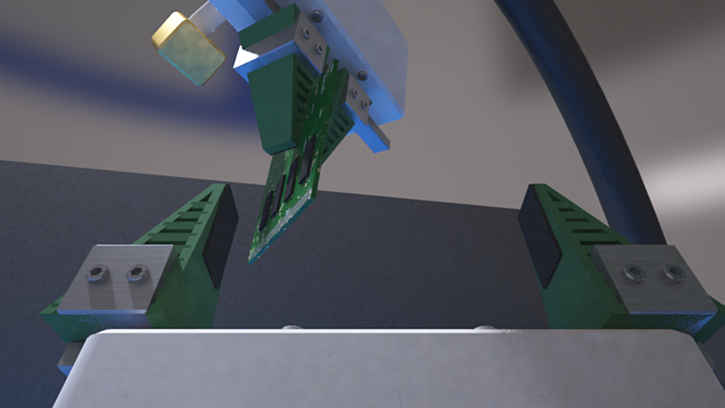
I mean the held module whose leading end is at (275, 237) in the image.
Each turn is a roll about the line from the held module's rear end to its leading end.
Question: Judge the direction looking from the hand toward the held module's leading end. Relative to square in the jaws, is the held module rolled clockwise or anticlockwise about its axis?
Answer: Clockwise
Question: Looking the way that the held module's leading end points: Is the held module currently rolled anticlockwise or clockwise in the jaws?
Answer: Clockwise
